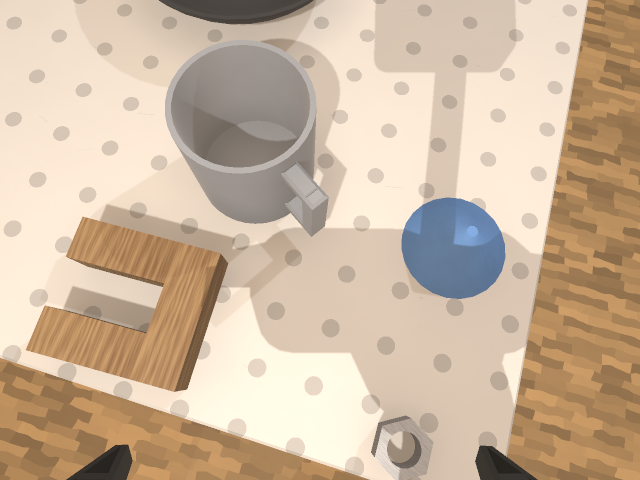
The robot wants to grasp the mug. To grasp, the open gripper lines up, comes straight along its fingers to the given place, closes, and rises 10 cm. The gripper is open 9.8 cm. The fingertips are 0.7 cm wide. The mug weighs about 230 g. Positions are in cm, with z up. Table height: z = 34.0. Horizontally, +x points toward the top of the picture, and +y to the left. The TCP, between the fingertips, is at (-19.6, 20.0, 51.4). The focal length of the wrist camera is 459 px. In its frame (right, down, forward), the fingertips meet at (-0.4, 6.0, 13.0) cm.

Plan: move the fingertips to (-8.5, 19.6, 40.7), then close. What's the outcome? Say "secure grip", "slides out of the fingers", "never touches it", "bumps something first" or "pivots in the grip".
slides out of the fingers

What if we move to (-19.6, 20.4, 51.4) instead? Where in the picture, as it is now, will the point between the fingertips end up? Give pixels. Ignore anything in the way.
(291, 453)

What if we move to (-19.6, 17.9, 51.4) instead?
(381, 452)

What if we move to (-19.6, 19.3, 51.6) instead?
(329, 454)

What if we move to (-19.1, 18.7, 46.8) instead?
(341, 416)

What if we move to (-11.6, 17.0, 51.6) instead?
(401, 185)

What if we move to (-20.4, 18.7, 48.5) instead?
(343, 462)
